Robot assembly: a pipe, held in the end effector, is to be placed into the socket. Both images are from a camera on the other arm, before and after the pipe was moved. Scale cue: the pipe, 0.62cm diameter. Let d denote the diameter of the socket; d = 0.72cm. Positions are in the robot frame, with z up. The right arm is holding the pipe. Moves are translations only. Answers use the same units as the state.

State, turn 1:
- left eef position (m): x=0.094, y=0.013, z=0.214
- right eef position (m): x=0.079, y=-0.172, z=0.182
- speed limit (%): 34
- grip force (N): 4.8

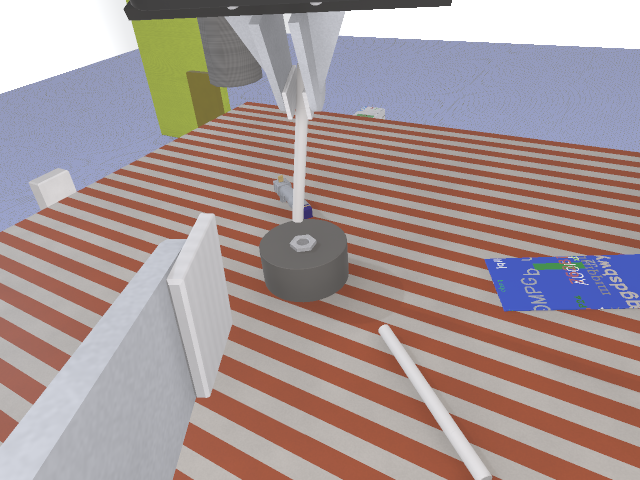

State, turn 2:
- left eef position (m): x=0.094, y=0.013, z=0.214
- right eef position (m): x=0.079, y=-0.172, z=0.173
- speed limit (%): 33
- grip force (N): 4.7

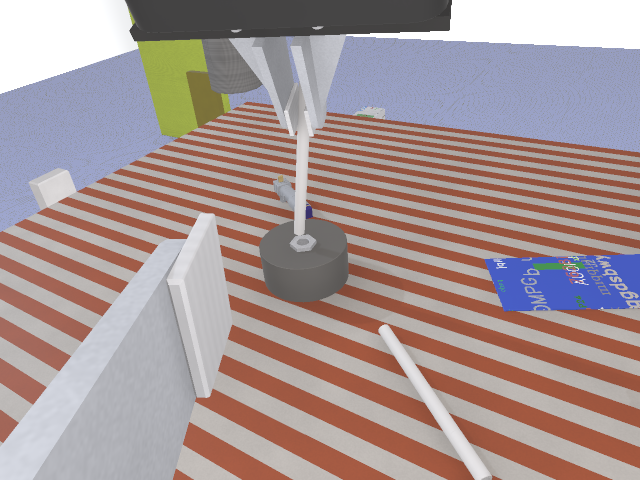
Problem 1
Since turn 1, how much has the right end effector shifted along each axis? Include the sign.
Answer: x=0.000, y=0.000, z=-0.009
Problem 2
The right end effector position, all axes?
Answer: x=0.079, y=-0.172, z=0.173
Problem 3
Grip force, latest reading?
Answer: 4.7 N
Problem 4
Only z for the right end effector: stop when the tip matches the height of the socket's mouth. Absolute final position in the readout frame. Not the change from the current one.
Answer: x=0.079, y=-0.172, z=0.166
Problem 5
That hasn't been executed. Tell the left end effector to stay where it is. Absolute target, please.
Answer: x=0.094, y=0.013, z=0.214
